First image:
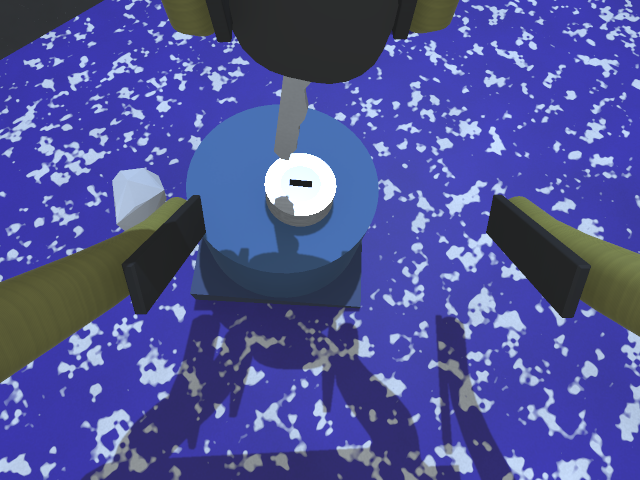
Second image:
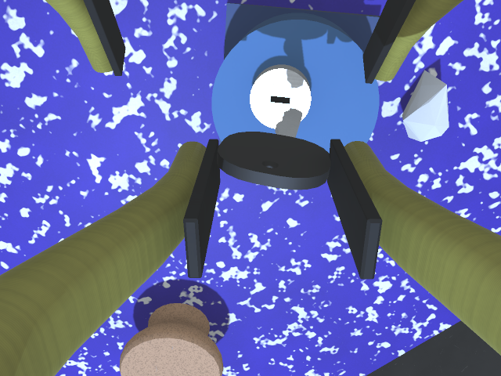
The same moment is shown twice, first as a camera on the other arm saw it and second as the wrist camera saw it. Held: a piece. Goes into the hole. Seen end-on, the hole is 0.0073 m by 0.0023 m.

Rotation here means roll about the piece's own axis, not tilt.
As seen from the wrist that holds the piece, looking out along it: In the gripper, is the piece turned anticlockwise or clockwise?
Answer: Clockwise
